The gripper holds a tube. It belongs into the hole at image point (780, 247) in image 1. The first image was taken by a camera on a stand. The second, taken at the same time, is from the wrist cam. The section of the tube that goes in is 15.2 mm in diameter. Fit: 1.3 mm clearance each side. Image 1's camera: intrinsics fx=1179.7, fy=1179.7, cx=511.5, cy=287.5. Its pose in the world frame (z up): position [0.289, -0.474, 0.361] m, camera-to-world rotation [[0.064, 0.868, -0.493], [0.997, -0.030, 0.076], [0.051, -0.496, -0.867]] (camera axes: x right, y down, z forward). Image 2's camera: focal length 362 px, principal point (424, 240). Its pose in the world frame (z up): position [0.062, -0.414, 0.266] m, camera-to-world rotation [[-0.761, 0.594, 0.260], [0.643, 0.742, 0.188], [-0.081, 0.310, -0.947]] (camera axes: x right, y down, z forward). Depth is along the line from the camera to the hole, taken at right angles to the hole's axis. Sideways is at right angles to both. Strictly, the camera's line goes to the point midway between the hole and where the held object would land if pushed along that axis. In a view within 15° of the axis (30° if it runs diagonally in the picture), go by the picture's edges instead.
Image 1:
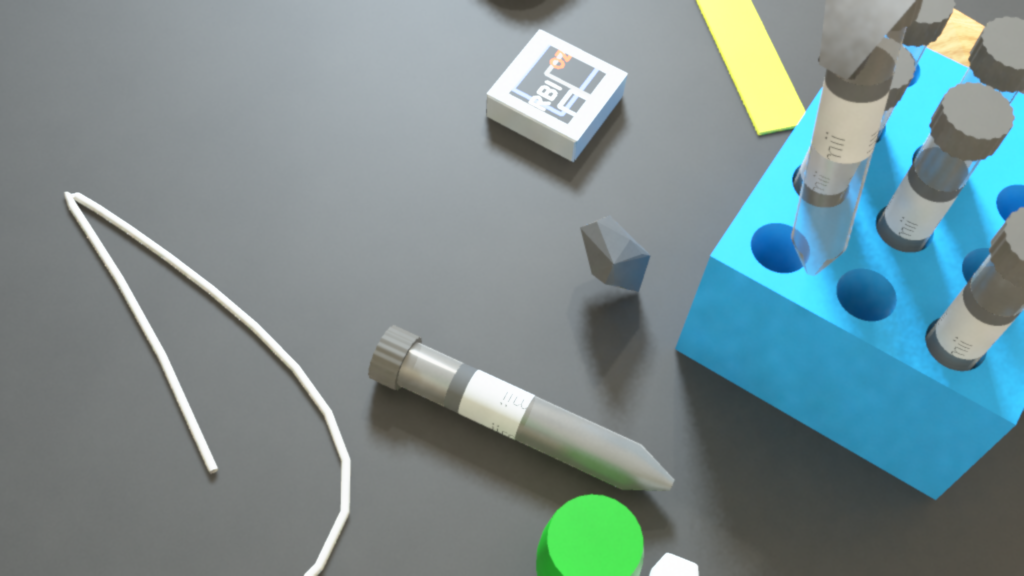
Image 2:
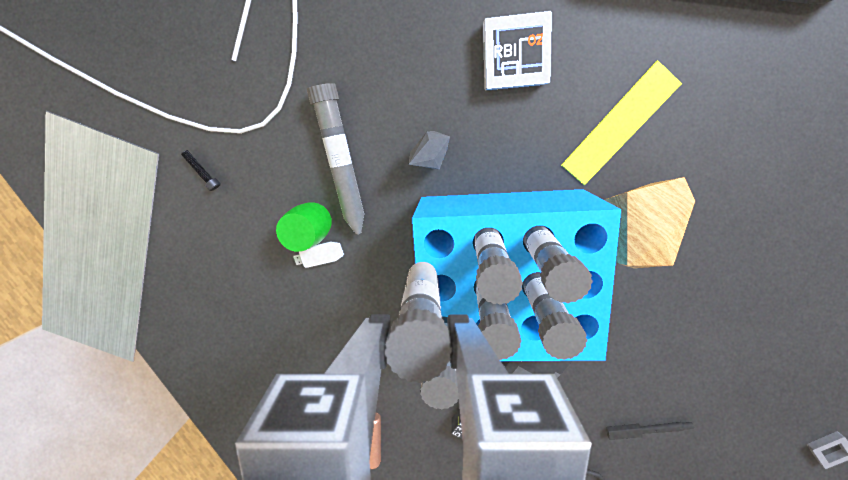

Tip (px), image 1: (811, 270)
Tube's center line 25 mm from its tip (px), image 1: (826, 210)
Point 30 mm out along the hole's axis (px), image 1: (807, 190)
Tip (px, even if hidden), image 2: (422, 270)
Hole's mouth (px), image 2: (438, 243)
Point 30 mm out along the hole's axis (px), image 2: (436, 263)
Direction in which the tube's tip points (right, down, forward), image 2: [0.01, -0.15, 0.99]
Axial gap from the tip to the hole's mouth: 1.1 cm
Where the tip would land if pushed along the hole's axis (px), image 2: (424, 263)
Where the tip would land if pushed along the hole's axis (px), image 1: (801, 289)
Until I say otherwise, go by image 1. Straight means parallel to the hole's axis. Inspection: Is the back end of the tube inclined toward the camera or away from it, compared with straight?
The back end is inclined 5° away from the camera.
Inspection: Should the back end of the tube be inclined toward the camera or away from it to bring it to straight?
The back end should be inclined 5° toward the camera.
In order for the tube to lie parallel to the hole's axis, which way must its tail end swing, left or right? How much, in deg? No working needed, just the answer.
9° right
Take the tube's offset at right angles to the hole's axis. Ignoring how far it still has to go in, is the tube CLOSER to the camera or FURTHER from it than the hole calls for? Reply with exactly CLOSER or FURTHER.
CLOSER
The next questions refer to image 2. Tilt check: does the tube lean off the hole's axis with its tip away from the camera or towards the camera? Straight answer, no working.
Away
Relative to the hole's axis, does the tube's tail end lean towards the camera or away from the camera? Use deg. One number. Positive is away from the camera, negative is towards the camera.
-10
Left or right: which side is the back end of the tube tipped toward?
Right
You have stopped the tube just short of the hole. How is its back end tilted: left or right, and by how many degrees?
Right, 2°
